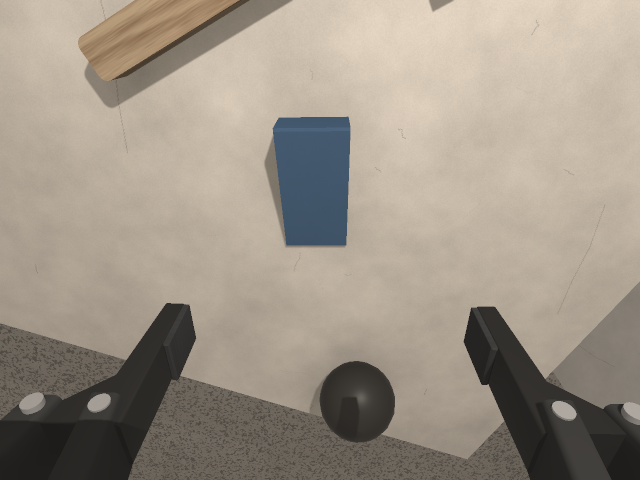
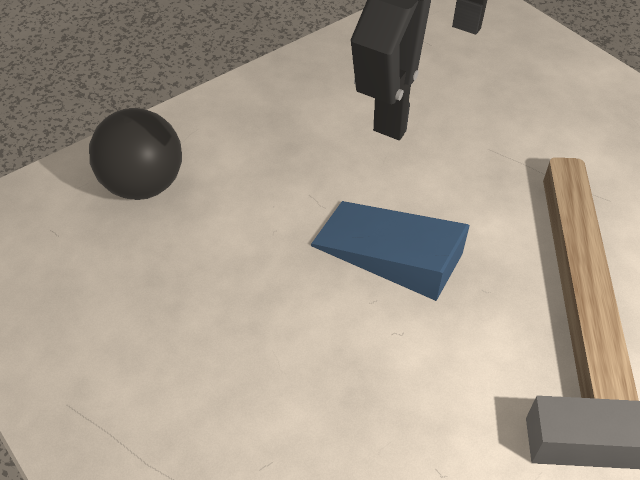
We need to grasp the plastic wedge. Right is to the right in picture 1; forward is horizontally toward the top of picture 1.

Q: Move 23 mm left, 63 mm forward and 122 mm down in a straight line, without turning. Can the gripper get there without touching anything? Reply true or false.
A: true
